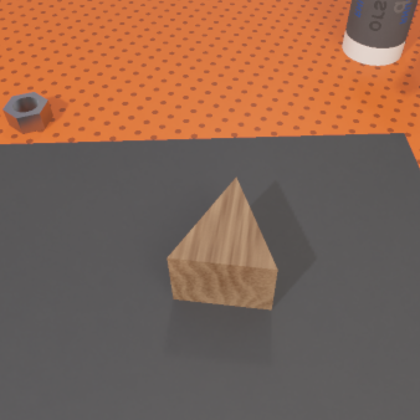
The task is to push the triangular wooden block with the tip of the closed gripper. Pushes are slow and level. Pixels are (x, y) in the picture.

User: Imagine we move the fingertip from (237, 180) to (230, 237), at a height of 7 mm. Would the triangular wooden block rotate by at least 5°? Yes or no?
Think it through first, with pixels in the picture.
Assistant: In the picture, it goes mostly down.
The center of mass is at (227, 254). Projected to the push's height, it's at (227, 266).
The push's line passes through the center of mass.
Pushing down, through the center of mass, slides it with almost no turn.
Answer: No
